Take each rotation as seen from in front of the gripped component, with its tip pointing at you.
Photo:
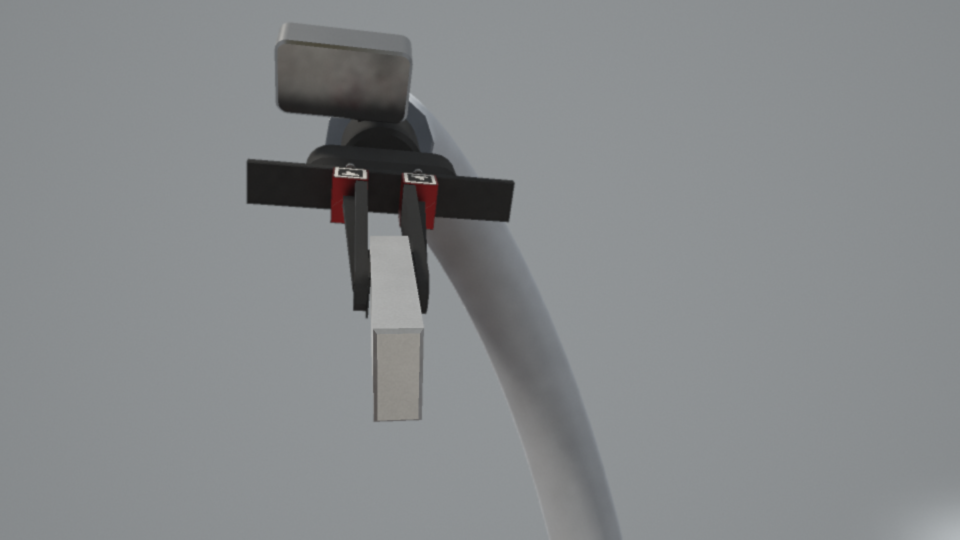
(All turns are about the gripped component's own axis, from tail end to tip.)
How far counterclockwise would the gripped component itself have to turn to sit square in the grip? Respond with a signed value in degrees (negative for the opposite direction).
-4
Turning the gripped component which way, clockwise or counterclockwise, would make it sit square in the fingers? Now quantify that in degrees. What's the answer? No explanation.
clockwise, 4°
